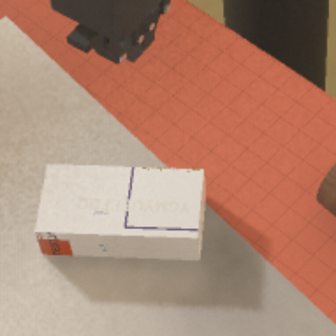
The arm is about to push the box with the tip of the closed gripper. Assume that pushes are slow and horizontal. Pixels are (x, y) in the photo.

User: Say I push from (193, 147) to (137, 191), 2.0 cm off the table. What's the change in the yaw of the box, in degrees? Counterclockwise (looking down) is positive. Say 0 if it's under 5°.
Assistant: -23
